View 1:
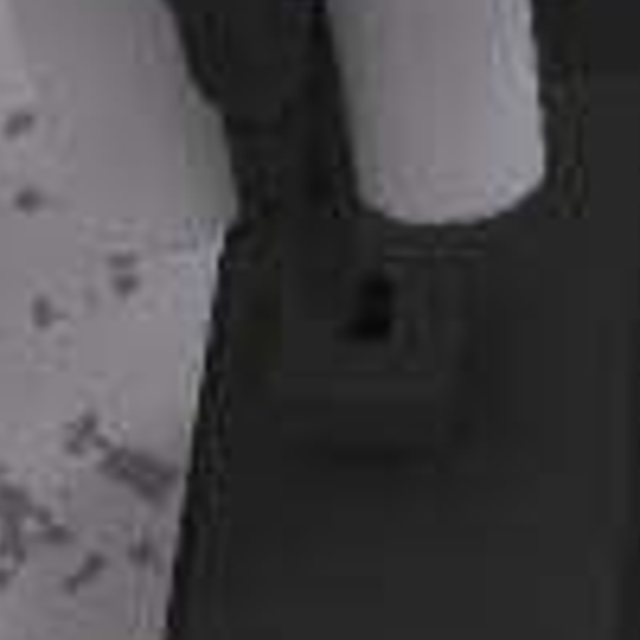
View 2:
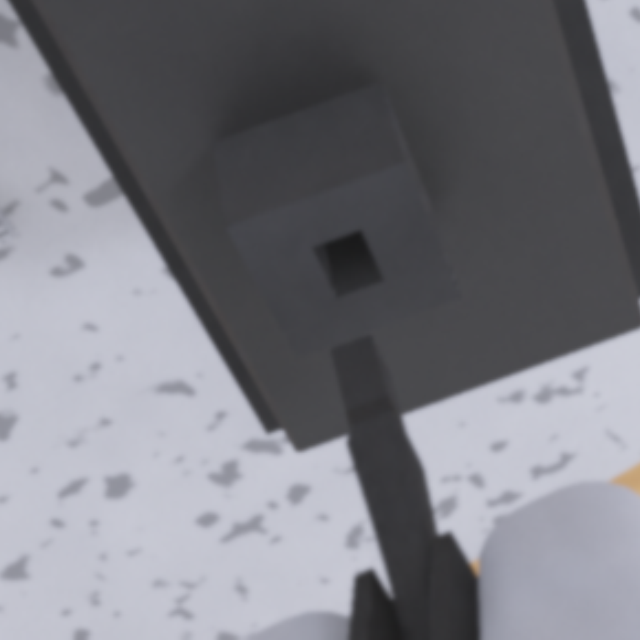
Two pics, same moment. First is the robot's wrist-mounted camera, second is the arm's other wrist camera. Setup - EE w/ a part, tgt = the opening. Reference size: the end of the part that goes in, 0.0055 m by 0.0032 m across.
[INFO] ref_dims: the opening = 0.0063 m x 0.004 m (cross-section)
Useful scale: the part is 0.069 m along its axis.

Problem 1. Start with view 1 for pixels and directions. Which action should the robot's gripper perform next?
Swing the part's tail end 5 degrees away from the camera, pivoting on its tip. Shift the part 0.2 cm right and 0.2 cm away from the camera. Then guide it straight in.
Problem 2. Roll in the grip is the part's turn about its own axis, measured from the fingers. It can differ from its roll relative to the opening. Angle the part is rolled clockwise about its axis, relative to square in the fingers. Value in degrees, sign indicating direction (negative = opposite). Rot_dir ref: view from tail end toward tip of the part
10
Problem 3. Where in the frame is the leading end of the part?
(338,290)
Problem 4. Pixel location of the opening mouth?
(367,307)
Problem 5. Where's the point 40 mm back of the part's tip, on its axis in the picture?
(253,41)
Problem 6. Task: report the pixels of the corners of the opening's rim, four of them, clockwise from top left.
(347,272), (395,274), (387,343), (339,340)
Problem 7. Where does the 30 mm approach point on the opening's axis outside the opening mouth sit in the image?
(316,116)
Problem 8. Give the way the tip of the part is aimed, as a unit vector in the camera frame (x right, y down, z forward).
[0.10, 0.35, 0.93]
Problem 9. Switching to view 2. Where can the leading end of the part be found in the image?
(360,360)
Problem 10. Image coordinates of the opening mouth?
(348,264)
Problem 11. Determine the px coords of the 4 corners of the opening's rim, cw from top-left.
(311,247), (361,229), (384,280), (336,298)
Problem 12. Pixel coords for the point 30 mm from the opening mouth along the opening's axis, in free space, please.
(430,603)
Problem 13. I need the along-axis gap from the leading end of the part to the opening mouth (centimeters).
0.8 cm
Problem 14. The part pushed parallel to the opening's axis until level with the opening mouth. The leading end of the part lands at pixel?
(343,287)
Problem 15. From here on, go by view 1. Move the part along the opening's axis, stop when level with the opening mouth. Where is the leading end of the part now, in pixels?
(350,331)
